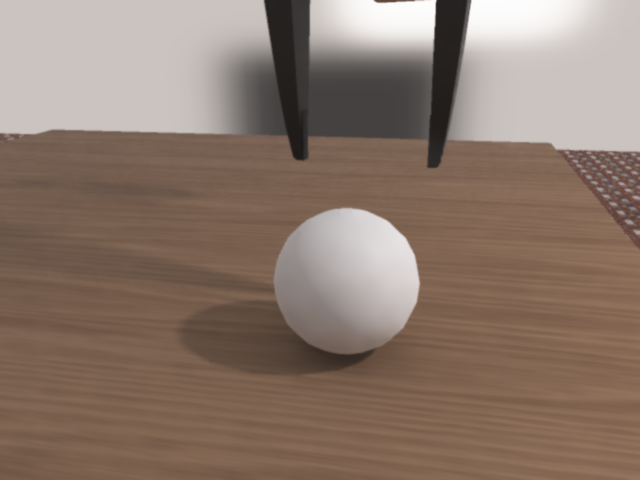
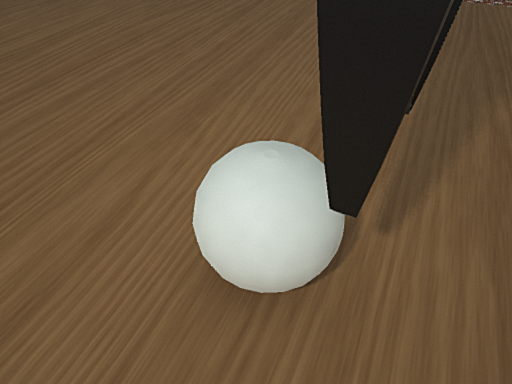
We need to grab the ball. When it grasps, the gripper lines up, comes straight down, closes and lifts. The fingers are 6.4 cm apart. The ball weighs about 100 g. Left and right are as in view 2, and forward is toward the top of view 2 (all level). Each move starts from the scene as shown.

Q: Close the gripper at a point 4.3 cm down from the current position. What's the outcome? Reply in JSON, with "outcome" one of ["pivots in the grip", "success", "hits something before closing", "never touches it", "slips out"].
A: {"outcome": "never touches it"}

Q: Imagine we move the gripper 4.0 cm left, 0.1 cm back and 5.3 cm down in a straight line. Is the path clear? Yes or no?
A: No

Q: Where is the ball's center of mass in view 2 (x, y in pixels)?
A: (268, 216)

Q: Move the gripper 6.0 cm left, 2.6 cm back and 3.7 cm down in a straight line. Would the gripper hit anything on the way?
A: Yes.
